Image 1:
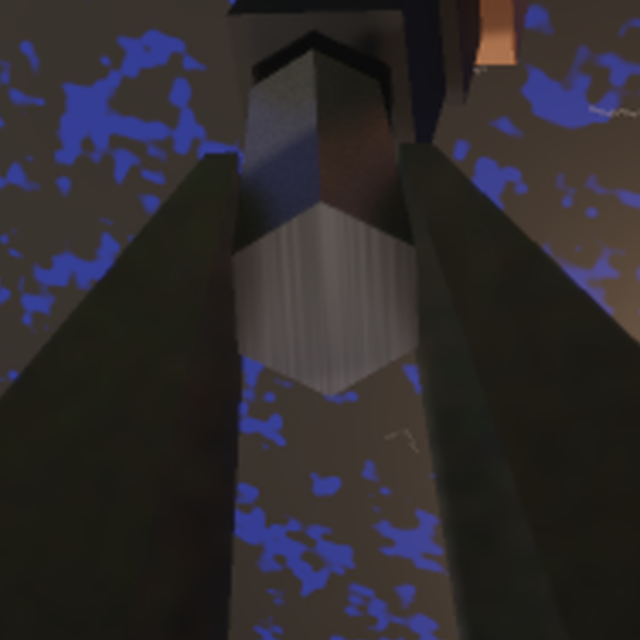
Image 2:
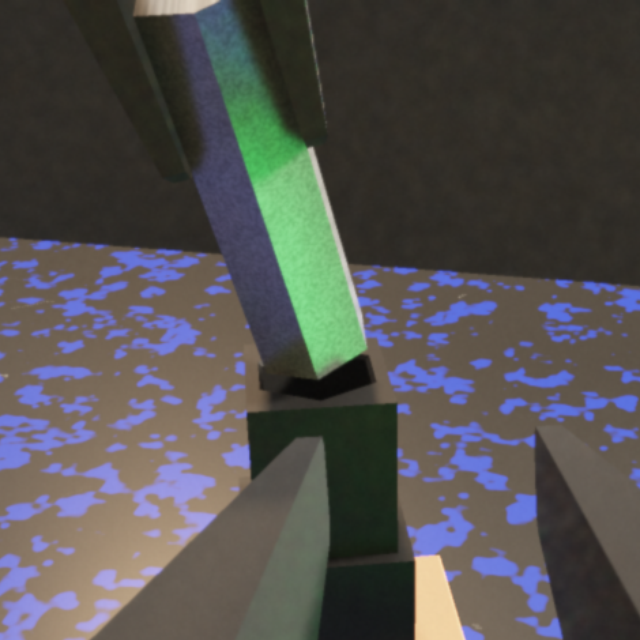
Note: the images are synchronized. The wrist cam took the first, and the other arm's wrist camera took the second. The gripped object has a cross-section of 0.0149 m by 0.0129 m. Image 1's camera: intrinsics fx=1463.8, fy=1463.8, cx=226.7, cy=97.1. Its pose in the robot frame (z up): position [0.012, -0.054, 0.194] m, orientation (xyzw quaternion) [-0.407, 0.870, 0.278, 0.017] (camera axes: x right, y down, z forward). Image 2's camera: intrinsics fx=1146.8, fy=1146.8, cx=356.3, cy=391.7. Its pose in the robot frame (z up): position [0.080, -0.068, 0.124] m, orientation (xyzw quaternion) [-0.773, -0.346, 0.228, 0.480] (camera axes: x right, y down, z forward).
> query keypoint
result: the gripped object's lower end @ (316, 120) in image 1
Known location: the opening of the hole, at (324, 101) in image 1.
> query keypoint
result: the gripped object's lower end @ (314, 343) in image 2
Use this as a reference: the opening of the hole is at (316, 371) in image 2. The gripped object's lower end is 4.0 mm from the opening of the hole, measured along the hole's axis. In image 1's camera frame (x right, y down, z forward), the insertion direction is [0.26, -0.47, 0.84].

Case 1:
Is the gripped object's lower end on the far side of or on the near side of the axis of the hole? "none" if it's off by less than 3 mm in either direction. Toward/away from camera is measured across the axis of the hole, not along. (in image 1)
none

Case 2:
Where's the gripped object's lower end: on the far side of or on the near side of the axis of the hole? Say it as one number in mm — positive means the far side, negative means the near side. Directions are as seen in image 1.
0

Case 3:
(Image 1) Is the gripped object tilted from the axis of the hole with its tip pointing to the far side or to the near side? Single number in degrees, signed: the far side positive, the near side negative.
17.2

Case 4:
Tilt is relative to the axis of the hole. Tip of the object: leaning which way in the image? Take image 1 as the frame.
Left

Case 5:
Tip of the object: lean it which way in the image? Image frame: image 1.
Right

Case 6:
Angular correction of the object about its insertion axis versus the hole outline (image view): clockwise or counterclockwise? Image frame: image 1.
counterclockwise

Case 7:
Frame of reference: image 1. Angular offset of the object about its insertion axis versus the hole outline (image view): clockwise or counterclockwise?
clockwise
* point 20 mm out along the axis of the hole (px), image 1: (281, 204)
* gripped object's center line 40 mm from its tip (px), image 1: (324, 266)
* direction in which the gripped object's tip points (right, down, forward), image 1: [0.05, -0.26, 0.96]
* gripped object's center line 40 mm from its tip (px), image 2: (216, 47)
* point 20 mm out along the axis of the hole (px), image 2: (310, 220)
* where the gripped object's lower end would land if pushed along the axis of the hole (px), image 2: (316, 371)
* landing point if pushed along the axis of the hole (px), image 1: (324, 101)
